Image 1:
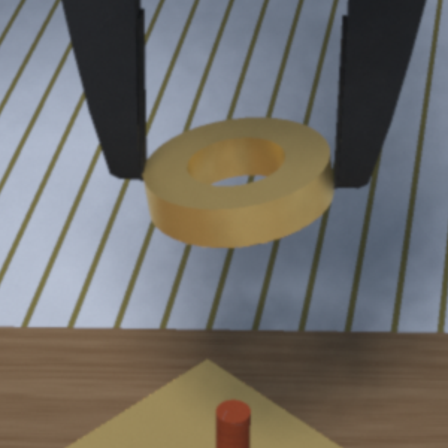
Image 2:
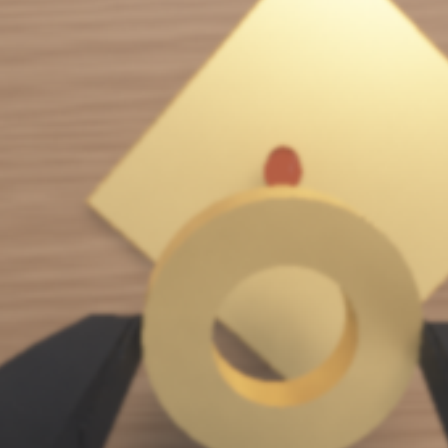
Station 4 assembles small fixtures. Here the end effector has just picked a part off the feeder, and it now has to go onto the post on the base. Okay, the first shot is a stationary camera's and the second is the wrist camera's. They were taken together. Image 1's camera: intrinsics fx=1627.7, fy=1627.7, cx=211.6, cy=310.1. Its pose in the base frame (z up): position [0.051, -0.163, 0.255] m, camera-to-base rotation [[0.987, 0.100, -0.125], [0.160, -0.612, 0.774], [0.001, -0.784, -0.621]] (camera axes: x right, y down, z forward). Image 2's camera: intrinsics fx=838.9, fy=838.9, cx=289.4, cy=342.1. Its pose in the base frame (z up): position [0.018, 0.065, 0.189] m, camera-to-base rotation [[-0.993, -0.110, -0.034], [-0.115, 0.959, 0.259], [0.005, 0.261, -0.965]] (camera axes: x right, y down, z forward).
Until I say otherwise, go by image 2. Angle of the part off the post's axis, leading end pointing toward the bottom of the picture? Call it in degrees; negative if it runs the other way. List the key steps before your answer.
Leading end at [277, 318]
10 mm back along its center line: [287, 342]
If it were straight, that would be at [276, 336]
The difference has a component of 6.2 px toward the bottom of the picture
At about 7.81 px/mm, that's 6.2 / 7.81 = 0.8 mm
Its tail end leans asin(0.8 / 10) = 5° that way, so its leading end points toward the top of the picture
Answer: -5

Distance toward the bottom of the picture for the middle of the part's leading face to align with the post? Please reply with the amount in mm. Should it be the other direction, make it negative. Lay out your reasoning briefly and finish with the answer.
Leading end at [277, 318], post at [282, 172]
Gap along the axis ≈ 39.3 mm
Pushed straight on, it lands at [279, 267]
Its miss has a component of 95.2 px toward the bottom of the picture
Scale that way ≈ 5.65 px/mm
Offset = 95.2 / 5.65 = 16.8 mm
Answer: -16.8

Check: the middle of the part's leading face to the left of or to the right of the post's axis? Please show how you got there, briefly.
Leading end at [277, 318], post at [282, 172]
Gap along the axis ≈ 39.3 mm
Pushed straight on, it lands at [279, 267]
Its miss has a component of 3.5 px to the left
Scale that way ≈ 5.63 px/mm
Offset = 3.5 / 5.63 = 0.6 mm
Answer: Left

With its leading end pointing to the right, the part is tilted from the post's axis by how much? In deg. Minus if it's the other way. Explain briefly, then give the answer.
Leading end at [277, 318]
10 mm back along its center line: [287, 342]
If it were straight, that would be at [276, 336]
The difference has a component of 11.2 px to the right
At about 8.08 px/mm, that's 11.2 / 8.08 = 1.4 mm
Its tail end leans asin(1.4 / 10) = 8° that way, so its leading end points to the left
Answer: -8
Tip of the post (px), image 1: [233, 411]
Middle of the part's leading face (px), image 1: [241, 199]
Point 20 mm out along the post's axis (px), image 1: [234, 333]
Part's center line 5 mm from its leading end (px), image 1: [238, 176]
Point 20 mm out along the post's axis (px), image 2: [282, 180]
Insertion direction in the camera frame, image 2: [0.00, -0.26, 0.97]
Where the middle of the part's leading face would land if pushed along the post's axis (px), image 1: [239, 356]

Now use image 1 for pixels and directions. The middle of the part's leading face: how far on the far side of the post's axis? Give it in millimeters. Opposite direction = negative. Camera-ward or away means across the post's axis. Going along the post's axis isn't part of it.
16.8
